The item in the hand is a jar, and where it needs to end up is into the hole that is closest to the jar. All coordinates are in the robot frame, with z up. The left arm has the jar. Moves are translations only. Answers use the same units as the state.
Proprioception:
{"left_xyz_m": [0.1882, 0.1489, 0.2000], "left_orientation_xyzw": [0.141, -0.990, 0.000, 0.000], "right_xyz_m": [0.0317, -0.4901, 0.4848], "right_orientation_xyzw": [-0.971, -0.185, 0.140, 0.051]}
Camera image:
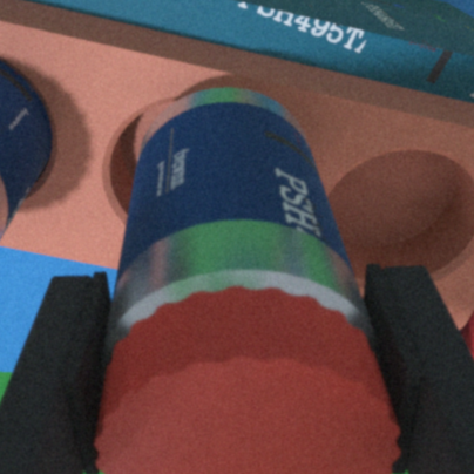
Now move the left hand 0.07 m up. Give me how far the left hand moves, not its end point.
[0.0000, 0.0000, 0.0700]

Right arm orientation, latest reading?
[-0.971, -0.185, 0.140, 0.051]

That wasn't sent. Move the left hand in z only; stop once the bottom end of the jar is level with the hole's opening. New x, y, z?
[0.1882, 0.1489, 0.1927]
